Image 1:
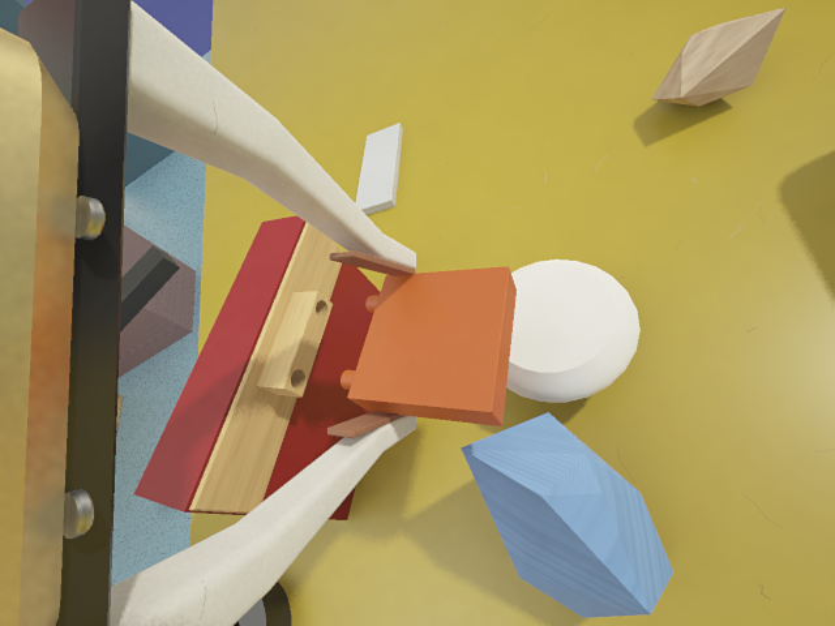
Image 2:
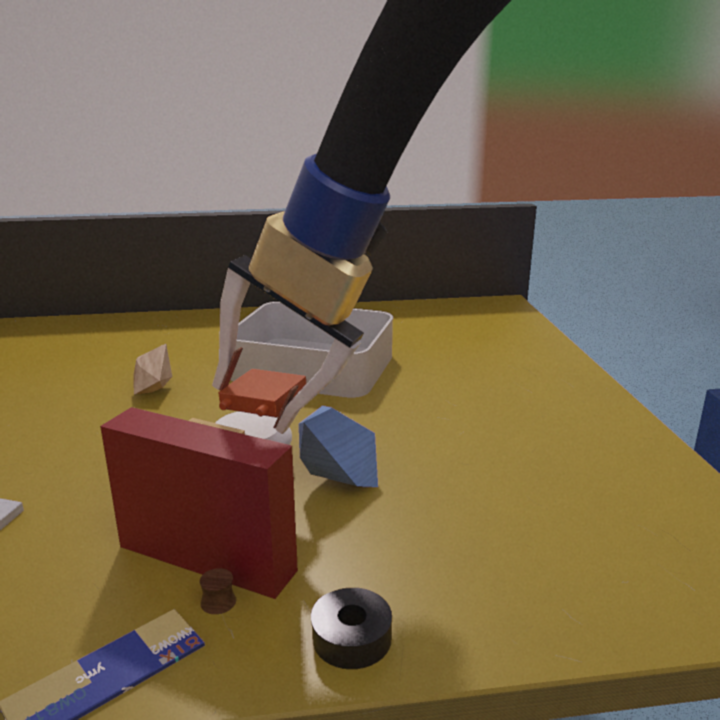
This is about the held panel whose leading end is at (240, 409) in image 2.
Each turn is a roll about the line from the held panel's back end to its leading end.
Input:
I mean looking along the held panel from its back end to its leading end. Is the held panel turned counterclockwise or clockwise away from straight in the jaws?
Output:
clockwise
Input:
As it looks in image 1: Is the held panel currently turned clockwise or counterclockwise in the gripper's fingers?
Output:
clockwise
